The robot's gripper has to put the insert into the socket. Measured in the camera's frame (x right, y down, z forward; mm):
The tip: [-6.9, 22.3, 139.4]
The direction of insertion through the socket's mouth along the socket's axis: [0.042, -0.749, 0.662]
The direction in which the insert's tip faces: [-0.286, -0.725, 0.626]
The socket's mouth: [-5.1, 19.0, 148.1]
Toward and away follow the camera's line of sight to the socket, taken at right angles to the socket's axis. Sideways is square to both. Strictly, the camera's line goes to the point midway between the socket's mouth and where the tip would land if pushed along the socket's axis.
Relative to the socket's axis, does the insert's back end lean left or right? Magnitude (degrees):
Right, 19°
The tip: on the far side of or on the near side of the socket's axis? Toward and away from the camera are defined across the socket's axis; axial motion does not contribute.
Near side
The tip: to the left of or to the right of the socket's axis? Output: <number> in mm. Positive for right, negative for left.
-1.8
